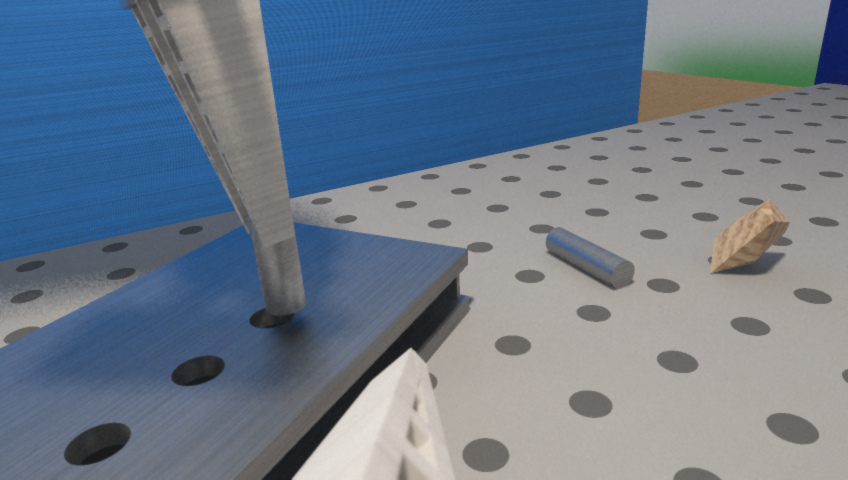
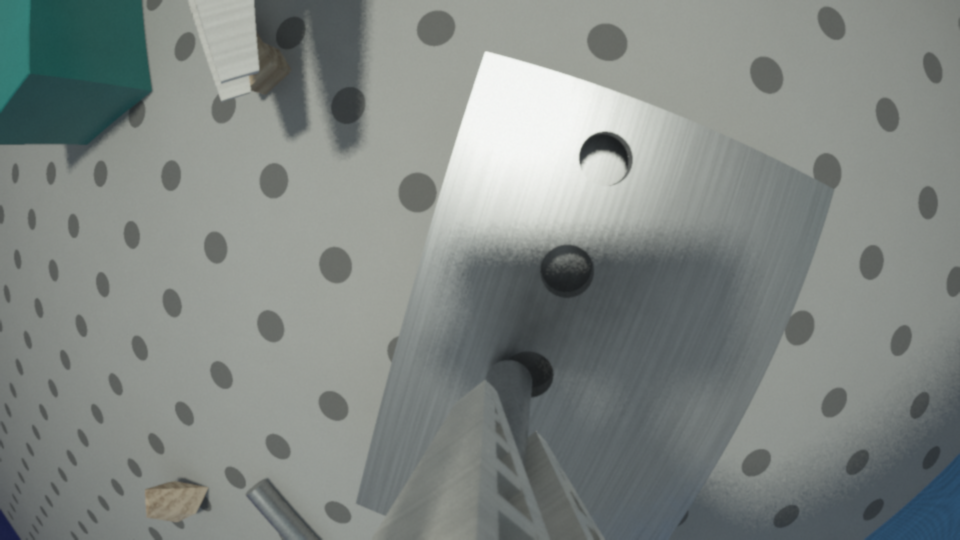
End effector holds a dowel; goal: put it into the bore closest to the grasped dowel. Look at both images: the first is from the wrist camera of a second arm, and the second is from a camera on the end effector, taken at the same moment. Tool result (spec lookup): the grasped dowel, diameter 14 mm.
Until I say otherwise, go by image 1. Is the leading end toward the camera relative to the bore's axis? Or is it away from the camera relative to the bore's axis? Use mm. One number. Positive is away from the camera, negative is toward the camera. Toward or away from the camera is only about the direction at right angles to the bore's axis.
-2.0
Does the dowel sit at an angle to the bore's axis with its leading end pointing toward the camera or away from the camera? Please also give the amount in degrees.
toward, 1°
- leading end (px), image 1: (286, 305)
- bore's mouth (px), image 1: (272, 316)
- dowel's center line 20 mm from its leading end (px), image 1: (276, 253)
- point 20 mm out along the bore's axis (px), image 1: (262, 265)
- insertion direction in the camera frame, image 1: [0.05, 0.92, 0.40]
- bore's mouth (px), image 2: (528, 375)
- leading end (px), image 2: (508, 381)
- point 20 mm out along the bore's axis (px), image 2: (524, 404)
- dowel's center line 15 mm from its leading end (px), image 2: (504, 404)
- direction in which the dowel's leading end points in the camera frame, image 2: [0.14, -0.20, 0.97]
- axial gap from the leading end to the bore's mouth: 4.4 mm
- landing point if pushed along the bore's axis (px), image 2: (509, 376)
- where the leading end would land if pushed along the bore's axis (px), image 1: (287, 316)
